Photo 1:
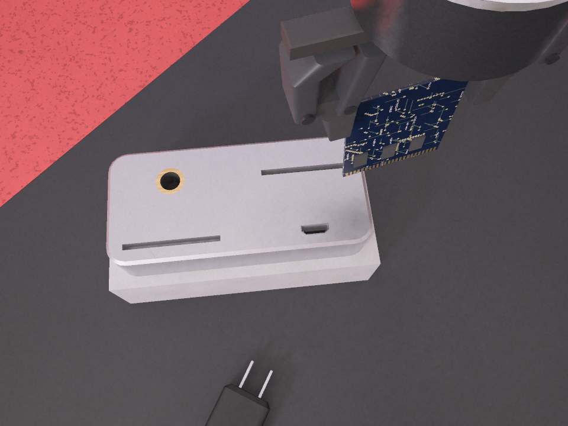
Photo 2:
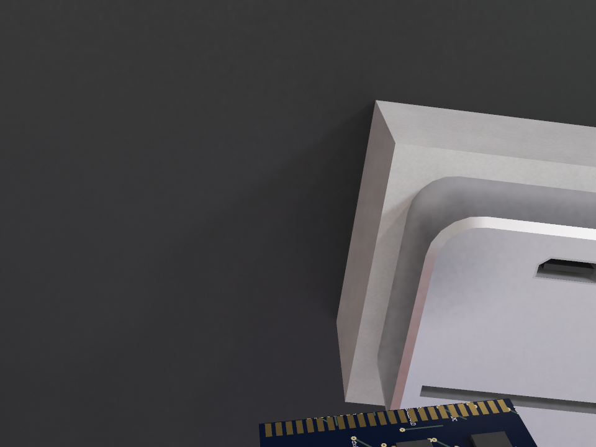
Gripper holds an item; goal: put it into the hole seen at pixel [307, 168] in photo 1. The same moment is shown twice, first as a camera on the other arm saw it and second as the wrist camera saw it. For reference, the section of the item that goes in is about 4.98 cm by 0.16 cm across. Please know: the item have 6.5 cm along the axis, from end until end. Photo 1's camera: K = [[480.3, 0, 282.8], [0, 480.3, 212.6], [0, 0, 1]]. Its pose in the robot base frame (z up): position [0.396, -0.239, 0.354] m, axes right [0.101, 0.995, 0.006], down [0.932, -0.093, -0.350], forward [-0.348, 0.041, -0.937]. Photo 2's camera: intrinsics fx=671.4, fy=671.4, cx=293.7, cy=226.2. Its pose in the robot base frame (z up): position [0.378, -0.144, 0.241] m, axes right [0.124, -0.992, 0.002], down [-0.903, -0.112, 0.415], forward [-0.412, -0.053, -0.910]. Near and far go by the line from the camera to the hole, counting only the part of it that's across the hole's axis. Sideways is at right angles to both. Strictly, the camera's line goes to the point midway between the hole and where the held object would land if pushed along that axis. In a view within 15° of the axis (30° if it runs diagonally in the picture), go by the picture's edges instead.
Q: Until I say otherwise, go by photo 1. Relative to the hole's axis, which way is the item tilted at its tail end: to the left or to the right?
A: Left
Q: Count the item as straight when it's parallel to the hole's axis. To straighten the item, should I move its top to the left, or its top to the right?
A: Top to the right
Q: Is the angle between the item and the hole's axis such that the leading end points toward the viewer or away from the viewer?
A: Away
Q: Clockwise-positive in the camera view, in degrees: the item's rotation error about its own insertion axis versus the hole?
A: -10°
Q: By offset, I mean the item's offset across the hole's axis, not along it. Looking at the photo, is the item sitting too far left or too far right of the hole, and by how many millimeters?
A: Too far right, 40.9 mm
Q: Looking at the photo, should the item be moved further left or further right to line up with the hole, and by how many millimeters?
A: Further left, 40.9 mm
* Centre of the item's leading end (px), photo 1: (389, 162)
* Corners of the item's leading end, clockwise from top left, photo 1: (343, 174), (434, 147), (435, 149), (344, 177)
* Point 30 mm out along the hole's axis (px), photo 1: (310, 142)
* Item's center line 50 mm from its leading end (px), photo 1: (404, 108)
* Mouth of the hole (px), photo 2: (526, 401)
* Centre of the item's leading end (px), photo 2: (385, 413)
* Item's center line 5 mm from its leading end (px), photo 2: (390, 431)
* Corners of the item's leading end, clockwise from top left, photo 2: (261, 422), (506, 397), (505, 404), (262, 429)
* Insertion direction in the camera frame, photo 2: [0.00, -0.42, 0.91]
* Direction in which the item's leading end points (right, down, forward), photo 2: [-0.09, -0.42, 0.90]
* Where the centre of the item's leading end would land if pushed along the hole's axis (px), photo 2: (372, 343)
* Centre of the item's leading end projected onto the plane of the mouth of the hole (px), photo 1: (380, 181)
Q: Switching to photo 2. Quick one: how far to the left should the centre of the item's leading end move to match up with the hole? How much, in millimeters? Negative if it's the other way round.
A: -29.3
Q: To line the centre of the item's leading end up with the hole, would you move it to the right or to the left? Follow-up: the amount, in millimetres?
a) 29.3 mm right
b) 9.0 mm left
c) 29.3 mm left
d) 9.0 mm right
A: a
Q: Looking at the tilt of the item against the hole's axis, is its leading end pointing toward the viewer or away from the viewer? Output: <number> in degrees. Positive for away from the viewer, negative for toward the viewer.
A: -2
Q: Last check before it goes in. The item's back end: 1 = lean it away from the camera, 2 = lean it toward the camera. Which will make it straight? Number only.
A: 2
